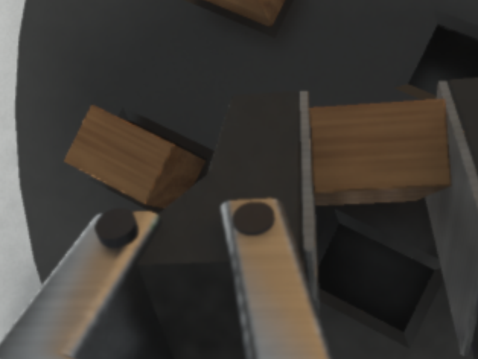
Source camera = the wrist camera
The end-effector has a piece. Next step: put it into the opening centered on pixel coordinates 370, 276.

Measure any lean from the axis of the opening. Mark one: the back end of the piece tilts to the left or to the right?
right

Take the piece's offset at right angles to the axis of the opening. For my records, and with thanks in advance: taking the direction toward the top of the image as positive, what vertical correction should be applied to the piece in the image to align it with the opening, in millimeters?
-19 mm

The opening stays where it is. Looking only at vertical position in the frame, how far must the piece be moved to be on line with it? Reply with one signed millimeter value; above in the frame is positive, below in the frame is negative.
-19 mm

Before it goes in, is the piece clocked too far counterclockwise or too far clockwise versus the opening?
counterclockwise

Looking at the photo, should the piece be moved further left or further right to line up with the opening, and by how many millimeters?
Further right, 1 mm

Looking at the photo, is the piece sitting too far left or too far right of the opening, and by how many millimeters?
Too far left, 1 mm

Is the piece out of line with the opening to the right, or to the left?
left
